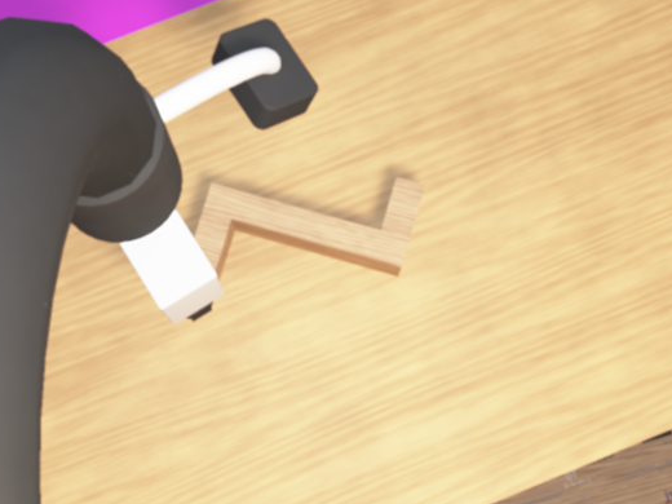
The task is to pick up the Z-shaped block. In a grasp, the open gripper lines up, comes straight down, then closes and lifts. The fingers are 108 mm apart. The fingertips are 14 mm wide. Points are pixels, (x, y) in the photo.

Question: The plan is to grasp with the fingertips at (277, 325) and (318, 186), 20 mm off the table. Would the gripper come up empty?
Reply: No.
